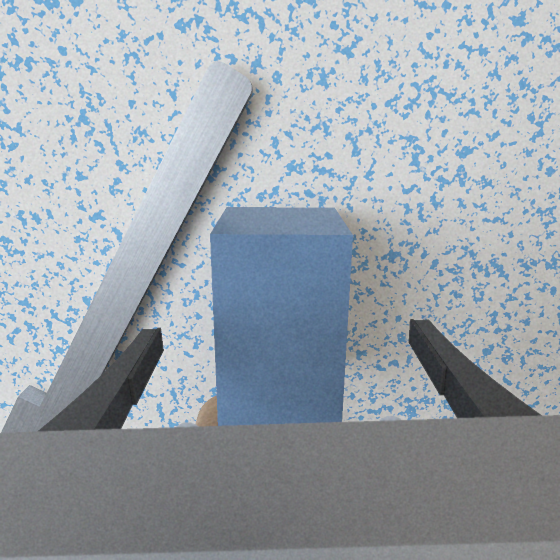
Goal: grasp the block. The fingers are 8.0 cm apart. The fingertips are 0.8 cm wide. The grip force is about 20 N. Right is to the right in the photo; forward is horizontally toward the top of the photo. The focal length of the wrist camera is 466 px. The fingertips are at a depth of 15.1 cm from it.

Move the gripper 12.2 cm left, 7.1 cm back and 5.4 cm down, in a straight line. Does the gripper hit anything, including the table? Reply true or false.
true

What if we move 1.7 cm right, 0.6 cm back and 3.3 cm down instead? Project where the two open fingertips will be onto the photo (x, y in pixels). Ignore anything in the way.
[225, 315] and [428, 308]

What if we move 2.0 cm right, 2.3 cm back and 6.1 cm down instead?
[240, 325] and [413, 319]

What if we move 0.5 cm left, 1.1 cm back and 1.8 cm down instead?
[162, 343] and [379, 336]

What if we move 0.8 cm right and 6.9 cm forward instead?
[170, 115] and [458, 104]
